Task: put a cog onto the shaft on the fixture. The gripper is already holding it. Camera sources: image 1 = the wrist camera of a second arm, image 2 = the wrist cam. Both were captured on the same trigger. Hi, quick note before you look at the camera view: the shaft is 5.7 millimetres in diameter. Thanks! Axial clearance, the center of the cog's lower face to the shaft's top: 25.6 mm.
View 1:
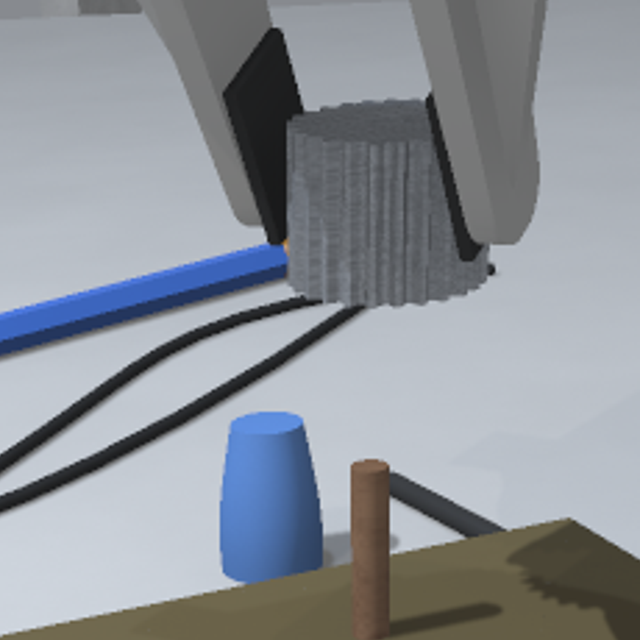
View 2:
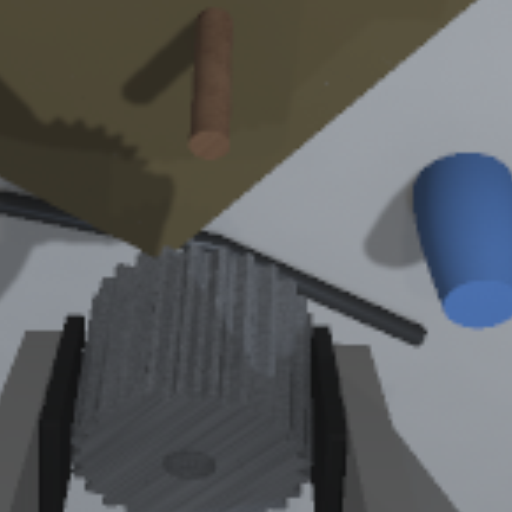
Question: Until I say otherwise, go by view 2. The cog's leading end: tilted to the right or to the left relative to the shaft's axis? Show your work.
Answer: Leading end at (201, 318)
20 mm back along its center line: (190, 456)
If it were straight, that would be at (195, 458)
The difference has a component of 5.5 px to the left
At about 8.6 px/mm, that's 5.5 / 8.6 = 0.6 mm
Its rear end leans asin(0.6 / 20) = 2° that way, so its leading end points to the right
Answer: right
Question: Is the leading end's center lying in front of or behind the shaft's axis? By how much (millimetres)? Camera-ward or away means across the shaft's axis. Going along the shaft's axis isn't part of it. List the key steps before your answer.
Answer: View 2: leading end at (201, 318), shaft at (209, 145)
View 1: leading end at (387, 278), shaft at (369, 465)
Let g be the gap along the axis, d the offset away from view 2's camera, and s the offset to the right in view 2
s ≈ -0.1 mm
In view 2 it looks 22.0 mm out along the axis: 0.71 g + 0.71 d = 22.0
In view 1 it looks 25.8 mm out along the axis: 0.95 g + 0.29 d + 0.15 s = 25.8
Solving: g = 25.5 mm, d = 5.5 mm
Answer: 5.5 mm behind
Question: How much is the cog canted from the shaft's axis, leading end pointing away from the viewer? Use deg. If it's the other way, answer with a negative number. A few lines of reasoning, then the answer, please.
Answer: Leading end at (201, 318)
20 mm back along its center line: (190, 456)
If it were straight, that would be at (195, 458)
The difference has a component of 1.8 px toward the viewer
At about 4.7 px/mm, that's 1.8 / 4.7 = 0.4 mm
Its rear end leans asin(0.4 / 20) = 1° that way, so its leading end points away from the viewer
Answer: 1
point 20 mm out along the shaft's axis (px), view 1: (368, 328)
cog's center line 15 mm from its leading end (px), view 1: (389, 168)
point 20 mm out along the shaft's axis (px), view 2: (204, 256)
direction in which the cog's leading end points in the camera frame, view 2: [0.06, -0.66, 0.75]
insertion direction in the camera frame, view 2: [0.03, -0.68, 0.73]
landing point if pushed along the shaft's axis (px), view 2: (207, 172)
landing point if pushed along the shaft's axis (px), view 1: (387, 454)
